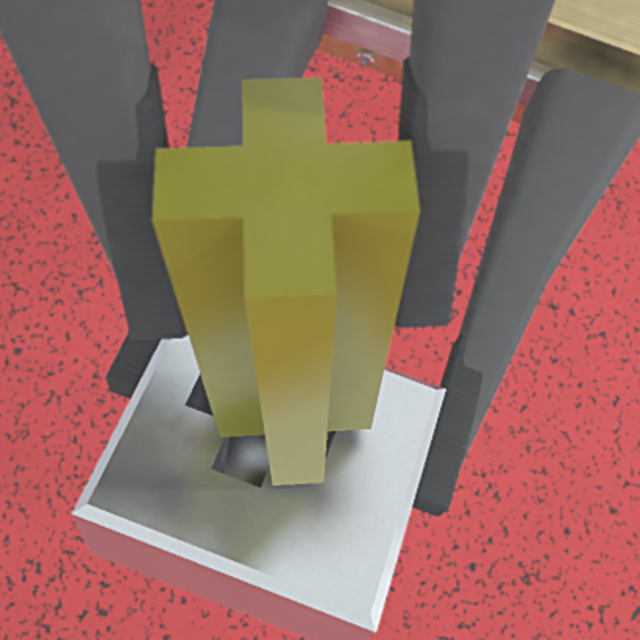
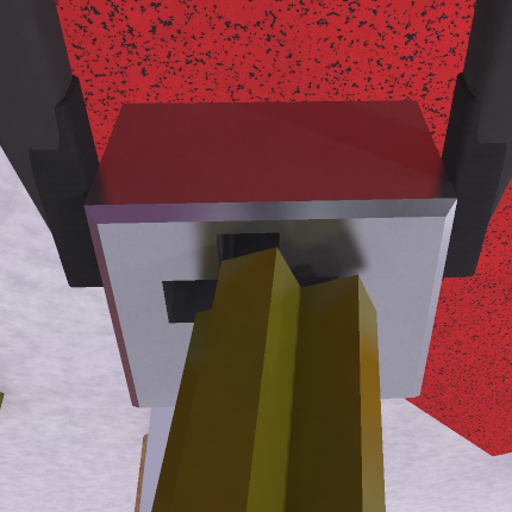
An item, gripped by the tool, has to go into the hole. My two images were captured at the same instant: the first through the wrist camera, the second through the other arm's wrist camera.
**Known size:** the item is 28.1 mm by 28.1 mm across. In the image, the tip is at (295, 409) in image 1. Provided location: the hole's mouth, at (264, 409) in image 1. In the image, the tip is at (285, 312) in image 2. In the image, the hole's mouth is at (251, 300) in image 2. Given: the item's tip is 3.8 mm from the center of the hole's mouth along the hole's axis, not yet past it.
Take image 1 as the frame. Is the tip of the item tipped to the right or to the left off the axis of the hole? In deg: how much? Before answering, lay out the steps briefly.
Tip at (295, 409)
50 mm back along its center line: (290, 291)
If it were straight, that would be at (333, 280)
The difference has a component of 39.0 px to the left
At about 7.27 px/mm, that's 39.0 / 7.27 = 5.4 mm
Its tail end leans asin(5.4 / 50) = 6° that way, so its tip points to the right
Answer: 6 deg right
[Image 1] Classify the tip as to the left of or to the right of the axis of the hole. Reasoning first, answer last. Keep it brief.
Tip at (295, 409), hole at (264, 409)
Gap along the axis ≈ 3.8 mm
Pushed straight in, it lands at (293, 416)
Its miss has a component of 29.4 px to the right
Scale that way ≈ 5.19 px/mm
Offset = 29.4 / 5.19 = 5.7 mm
Answer: Right
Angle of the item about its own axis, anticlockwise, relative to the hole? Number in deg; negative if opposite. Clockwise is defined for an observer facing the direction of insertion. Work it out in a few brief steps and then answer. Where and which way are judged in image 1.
Across its tip, its midline runs from (220, 413) to (369, 405)
Matched to the hole, that would run from (226, 385) to (365, 433)
So it's rolled about 23° anticlockwise
Answer: 23
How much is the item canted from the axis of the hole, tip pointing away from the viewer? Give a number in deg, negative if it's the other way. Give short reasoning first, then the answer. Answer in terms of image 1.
If it were straight, the item would be seen about 21° from end-on
It's seen about 18° from end-on
Its tail end leans 21 - 18 = 3° toward the viewer, so its tip points away from the viewer
Answer: 3
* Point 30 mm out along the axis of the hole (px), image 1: (278, 343)
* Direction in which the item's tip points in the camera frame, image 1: [-0.04, 0.48, 0.88]
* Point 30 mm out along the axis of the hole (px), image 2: (248, 462)
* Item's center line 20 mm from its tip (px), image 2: (275, 422)
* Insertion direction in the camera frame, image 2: [-0.06, -0.60, 0.80]
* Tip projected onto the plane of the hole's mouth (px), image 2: (285, 295)
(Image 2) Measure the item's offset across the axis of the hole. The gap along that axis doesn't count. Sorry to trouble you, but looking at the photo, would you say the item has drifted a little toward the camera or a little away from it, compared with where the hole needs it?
toward
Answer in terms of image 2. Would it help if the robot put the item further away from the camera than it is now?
Yes
